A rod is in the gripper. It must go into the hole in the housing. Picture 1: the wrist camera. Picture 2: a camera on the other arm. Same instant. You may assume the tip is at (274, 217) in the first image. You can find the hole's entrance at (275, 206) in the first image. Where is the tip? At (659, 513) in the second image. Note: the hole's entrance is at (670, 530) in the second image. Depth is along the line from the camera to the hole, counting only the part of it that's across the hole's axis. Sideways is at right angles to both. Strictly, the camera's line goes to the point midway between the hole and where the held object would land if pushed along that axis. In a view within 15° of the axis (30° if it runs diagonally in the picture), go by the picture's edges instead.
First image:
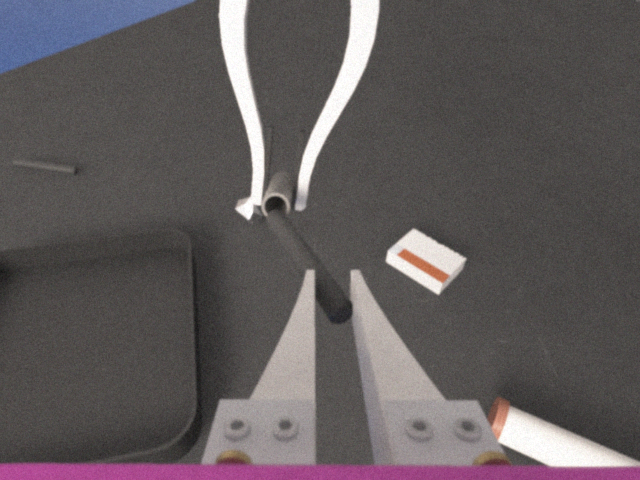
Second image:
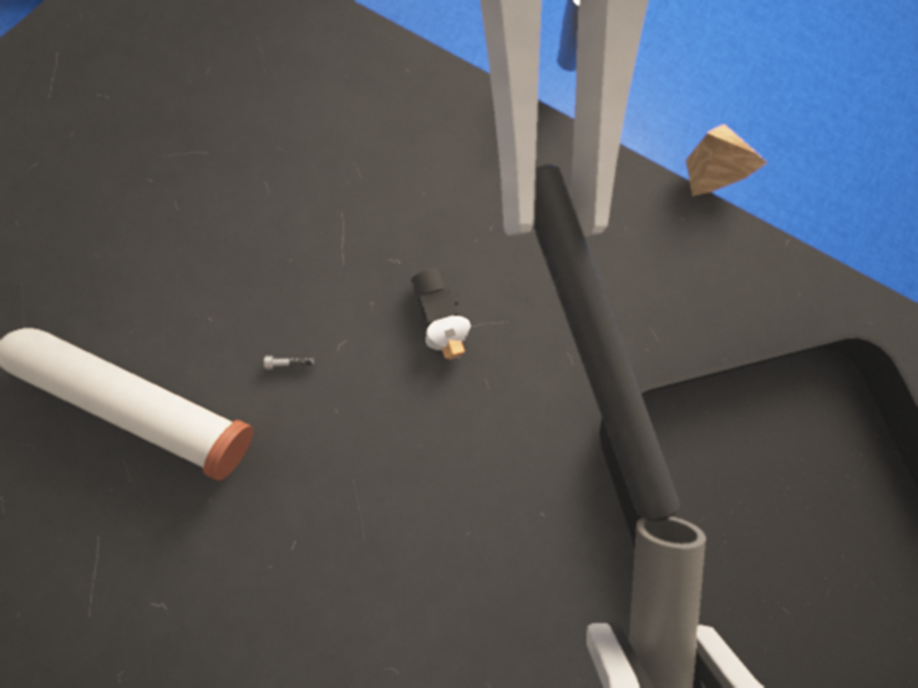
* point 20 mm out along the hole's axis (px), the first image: (271, 219)
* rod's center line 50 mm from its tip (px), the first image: (313, 272)
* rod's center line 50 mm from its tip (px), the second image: (580, 293)
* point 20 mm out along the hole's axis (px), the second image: (677, 436)
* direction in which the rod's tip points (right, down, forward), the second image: [0.35, 0.94, 0.05]
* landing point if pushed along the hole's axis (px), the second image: (659, 519)
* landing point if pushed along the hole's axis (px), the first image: (275, 216)
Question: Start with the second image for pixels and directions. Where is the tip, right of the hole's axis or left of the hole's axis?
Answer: left
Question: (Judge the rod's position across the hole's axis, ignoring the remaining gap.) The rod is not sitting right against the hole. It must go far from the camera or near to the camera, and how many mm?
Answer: Near to the camera, by 4.2 mm.
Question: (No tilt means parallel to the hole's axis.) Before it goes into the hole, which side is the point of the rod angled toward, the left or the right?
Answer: It's angled toward the right.
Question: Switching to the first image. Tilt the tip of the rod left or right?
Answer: Right
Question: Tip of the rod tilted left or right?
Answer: Left
